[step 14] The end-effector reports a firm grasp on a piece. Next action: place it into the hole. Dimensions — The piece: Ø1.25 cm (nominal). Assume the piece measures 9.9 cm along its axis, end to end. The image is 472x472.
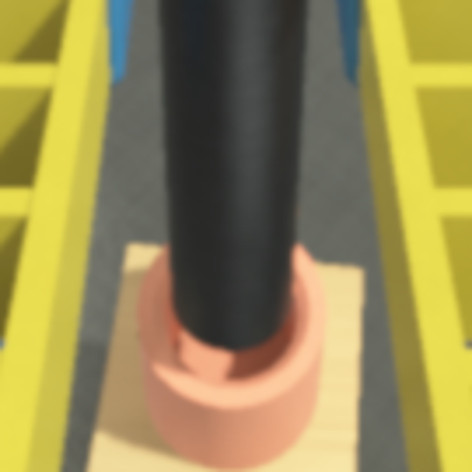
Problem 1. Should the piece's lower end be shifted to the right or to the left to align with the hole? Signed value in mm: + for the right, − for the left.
0.0
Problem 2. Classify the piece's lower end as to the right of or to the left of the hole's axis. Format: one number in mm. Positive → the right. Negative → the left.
0.0
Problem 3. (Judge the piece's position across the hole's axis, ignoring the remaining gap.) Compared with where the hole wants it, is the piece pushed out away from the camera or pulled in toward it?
Pulled in
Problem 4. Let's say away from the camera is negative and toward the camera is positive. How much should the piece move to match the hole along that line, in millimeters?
-1.9 mm
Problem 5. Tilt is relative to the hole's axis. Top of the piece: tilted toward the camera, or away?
Away
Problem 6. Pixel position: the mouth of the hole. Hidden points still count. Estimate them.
x=231, y=307
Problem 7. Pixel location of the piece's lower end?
x=231, y=292
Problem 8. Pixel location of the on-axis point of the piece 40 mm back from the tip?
x=233, y=20
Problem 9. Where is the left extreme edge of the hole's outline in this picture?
x=164, y=307
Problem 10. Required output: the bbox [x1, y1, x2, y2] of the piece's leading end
[169, 236, 293, 352]
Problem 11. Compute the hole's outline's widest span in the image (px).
134 px
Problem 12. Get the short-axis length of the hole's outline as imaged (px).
133 px
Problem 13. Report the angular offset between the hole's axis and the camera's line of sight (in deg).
25°
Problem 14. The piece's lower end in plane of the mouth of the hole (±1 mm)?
No
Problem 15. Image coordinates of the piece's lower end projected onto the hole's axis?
x=231, y=274
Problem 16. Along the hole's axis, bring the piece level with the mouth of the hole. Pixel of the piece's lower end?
x=231, y=325
